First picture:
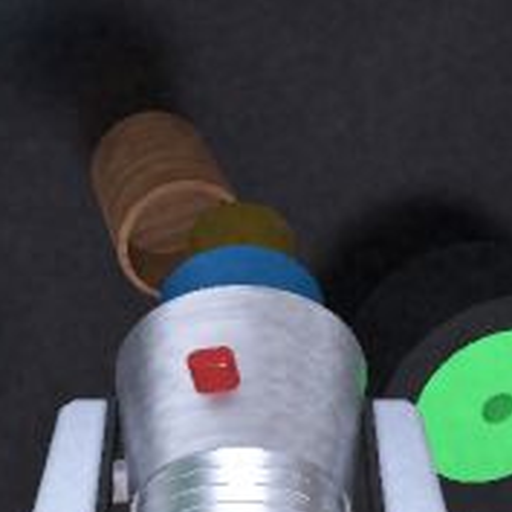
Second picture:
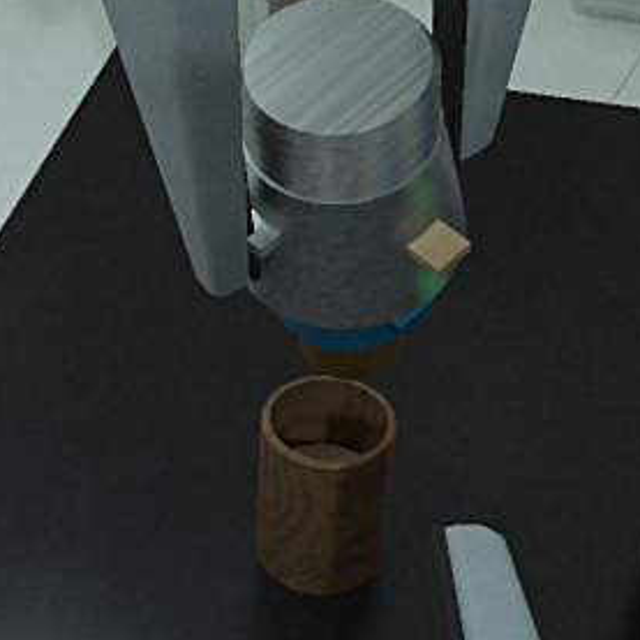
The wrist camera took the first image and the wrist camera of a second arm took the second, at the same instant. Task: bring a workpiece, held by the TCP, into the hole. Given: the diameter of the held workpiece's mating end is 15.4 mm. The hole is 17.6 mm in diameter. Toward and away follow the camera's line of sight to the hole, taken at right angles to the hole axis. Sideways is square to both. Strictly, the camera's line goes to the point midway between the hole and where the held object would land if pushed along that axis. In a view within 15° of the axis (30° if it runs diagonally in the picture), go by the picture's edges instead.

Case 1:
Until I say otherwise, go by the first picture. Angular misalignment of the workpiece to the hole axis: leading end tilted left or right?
Right
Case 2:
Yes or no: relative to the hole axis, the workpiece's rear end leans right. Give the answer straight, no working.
No
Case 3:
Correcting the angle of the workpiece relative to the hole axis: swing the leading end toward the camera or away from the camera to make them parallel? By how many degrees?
Away, 6 degrees
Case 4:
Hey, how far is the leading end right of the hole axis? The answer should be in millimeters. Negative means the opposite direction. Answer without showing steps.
7
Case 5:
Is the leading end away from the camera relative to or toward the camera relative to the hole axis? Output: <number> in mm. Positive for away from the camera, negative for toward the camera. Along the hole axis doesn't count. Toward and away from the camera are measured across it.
-2
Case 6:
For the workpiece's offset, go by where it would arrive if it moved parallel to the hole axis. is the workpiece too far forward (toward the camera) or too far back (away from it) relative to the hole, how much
too far forward, 2 mm
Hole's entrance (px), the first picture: (184, 243)
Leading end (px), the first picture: (240, 242)
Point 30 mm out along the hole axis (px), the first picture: (233, 350)
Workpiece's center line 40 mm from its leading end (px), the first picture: (240, 463)
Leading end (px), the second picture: (351, 337)
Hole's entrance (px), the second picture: (328, 418)
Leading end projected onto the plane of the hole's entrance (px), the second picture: (347, 388)
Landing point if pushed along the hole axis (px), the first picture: (224, 212)
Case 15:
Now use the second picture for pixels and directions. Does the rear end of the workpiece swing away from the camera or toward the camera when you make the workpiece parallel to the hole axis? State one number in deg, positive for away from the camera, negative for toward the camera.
18
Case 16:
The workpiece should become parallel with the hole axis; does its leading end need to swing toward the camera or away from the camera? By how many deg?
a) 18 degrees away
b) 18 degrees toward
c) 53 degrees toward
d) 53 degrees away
b
